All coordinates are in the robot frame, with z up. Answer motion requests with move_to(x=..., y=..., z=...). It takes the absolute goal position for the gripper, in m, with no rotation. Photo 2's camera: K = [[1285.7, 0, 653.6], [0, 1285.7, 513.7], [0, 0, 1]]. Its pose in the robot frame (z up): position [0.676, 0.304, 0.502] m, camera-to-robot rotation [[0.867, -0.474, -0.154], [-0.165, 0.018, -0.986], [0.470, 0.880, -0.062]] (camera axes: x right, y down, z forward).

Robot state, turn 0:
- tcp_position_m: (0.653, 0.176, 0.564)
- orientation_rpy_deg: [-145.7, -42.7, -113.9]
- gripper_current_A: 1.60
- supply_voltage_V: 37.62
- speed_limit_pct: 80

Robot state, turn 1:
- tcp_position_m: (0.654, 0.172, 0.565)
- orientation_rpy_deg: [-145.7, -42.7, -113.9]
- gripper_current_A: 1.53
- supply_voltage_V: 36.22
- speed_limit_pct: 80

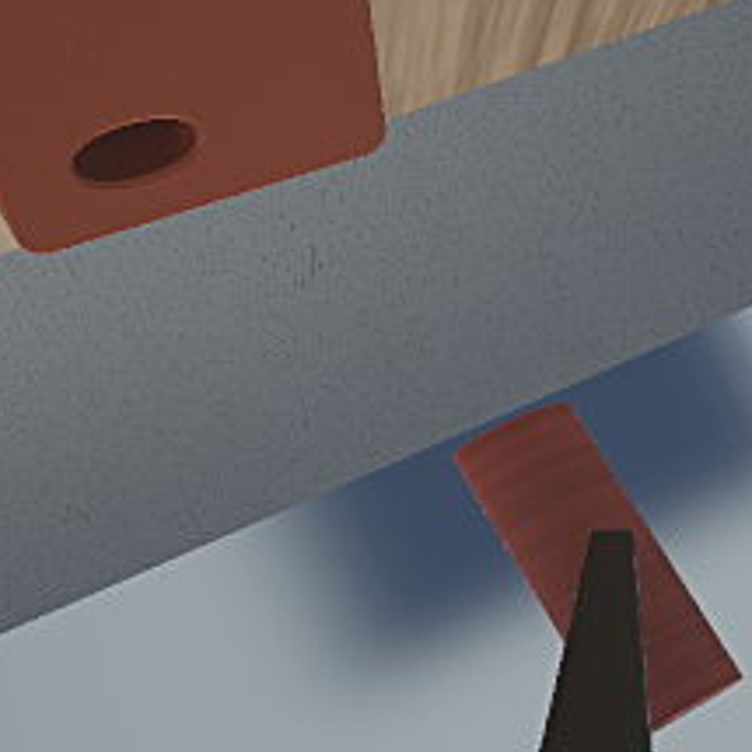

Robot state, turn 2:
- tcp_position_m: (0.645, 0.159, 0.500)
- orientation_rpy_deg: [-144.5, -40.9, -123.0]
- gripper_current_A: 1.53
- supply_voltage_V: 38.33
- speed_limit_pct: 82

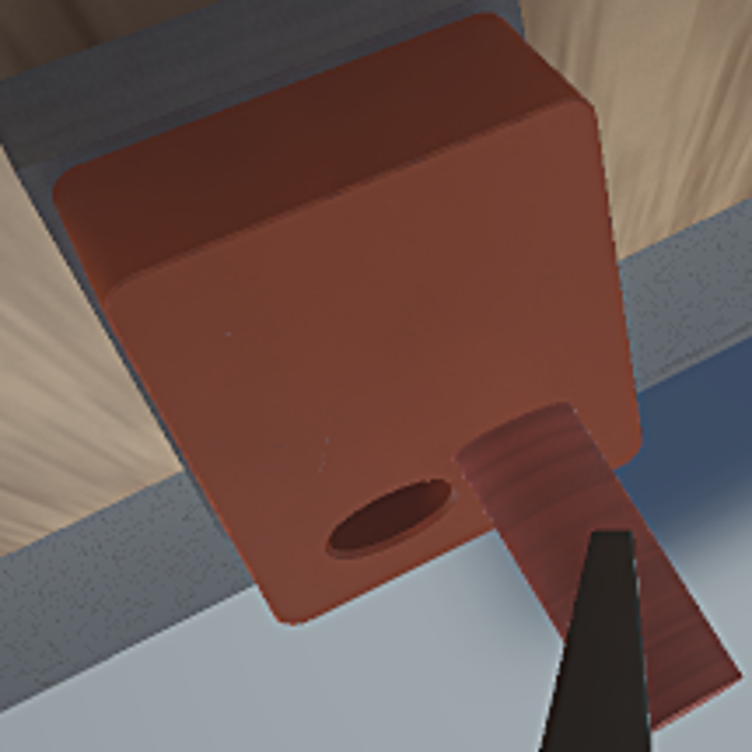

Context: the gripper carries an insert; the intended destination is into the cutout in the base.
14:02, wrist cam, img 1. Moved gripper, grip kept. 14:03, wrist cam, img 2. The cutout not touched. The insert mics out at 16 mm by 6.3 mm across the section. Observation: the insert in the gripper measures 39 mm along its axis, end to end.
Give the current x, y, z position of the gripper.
(0.645, 0.159, 0.500)
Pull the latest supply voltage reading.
38.33 V
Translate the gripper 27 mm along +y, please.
move_to(x=0.645, y=0.186, z=0.500)
